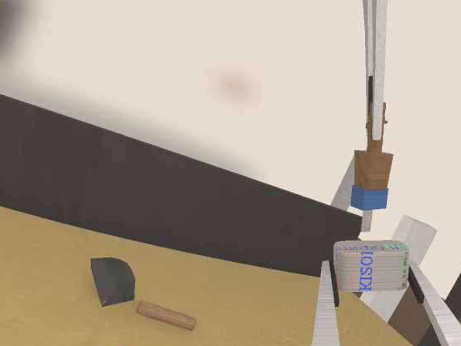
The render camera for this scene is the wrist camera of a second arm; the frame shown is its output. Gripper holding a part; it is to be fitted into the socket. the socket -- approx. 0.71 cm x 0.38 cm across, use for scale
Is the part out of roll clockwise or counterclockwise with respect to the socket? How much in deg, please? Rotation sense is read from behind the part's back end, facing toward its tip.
Unclear from this view: probably between 24 degrees counterclockwise and 65 degrees counterclockwise. I'd look again from closer, or from another side.
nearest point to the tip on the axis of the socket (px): (370, 243)
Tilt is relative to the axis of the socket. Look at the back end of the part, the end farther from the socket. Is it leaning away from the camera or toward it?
Toward it
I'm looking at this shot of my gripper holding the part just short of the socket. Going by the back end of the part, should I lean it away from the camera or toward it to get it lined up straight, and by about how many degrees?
Away from the camera, 4°
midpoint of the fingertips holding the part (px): (373, 138)
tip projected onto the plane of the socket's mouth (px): (365, 233)
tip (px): (365, 231)
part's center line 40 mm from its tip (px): (373, 156)
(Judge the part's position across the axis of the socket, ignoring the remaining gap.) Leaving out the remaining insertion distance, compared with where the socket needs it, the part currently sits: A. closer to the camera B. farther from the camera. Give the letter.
B
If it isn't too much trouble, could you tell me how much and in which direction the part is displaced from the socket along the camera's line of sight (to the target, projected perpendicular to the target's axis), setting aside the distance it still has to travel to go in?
27.4 mm away from the camera
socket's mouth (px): (370, 246)
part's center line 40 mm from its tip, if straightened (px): (367, 155)
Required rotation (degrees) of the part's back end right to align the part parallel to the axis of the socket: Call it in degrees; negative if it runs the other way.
-5
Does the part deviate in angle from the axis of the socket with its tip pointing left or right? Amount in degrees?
left, 5 degrees
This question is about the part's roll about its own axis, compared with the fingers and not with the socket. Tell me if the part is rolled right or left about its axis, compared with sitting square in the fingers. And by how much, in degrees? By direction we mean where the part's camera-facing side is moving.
Unclear from this view: probably between 16 degrees right and 57 degrees right. I'd look again from closer, or from another side.
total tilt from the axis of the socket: 7 degrees
